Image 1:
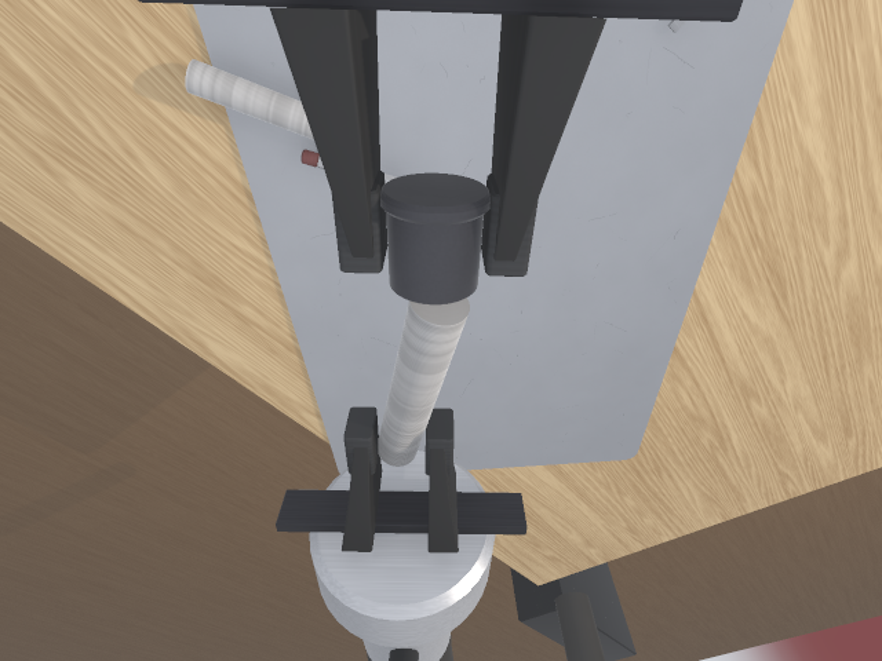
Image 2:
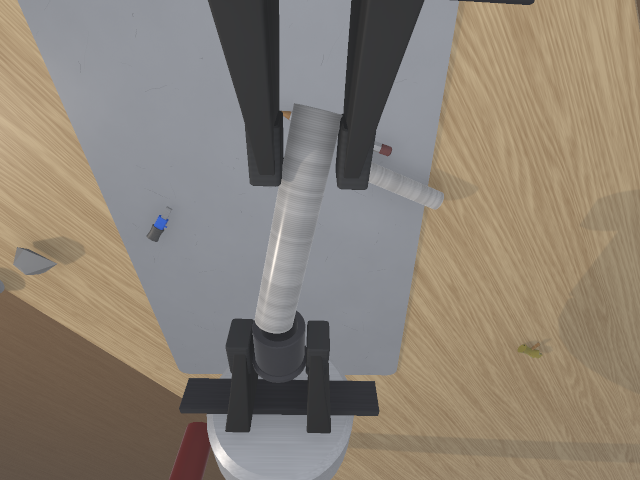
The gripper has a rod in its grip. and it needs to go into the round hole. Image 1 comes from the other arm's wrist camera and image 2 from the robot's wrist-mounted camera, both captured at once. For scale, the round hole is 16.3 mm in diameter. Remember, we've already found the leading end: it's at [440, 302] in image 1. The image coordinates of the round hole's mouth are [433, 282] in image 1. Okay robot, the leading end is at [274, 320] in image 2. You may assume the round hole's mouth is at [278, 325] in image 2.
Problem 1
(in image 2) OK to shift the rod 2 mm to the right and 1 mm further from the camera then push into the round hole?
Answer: No. Swing the rod's rear end 12° to the left and 13° nearer to the camera, pivoting on its leading end. Then make that move, and slide it straight in.

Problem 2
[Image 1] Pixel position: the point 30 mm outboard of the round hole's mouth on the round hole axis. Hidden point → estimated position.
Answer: [431, 372]

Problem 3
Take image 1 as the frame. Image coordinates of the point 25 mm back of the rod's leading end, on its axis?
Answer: [423, 359]

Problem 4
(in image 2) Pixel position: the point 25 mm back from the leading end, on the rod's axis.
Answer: [285, 267]

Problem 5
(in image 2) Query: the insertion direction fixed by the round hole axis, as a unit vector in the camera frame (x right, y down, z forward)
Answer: [-0.05, 0.80, 0.60]

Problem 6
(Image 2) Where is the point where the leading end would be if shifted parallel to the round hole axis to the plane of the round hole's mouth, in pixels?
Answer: [274, 328]

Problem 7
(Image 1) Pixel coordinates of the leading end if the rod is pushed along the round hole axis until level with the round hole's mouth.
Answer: [440, 285]

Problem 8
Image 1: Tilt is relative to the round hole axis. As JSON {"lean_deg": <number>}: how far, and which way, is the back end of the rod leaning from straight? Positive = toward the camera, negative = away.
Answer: {"lean_deg": -14}

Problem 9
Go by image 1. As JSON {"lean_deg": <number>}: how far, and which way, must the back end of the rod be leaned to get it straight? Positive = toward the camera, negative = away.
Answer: {"lean_deg": 14}

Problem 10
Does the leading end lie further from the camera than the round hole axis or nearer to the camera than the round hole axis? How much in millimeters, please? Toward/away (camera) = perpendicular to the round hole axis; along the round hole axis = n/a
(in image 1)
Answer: 2 mm nearer

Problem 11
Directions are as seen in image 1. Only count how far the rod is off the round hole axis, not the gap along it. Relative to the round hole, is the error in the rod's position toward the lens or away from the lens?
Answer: Toward the lens
